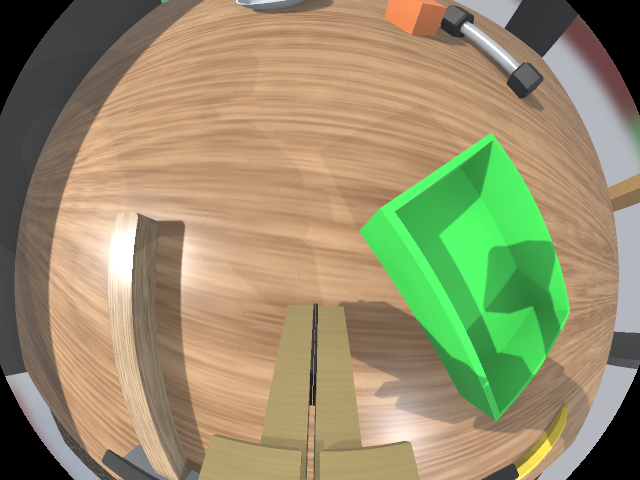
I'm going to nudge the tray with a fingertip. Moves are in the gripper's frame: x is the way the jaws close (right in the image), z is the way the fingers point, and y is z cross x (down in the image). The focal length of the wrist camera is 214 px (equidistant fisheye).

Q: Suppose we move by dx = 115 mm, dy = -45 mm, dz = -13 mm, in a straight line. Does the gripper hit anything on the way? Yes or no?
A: Yes

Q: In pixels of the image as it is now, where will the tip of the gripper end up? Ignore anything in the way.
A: (544, 247)

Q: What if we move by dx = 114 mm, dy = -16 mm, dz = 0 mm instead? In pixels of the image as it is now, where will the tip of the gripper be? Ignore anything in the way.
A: (511, 287)
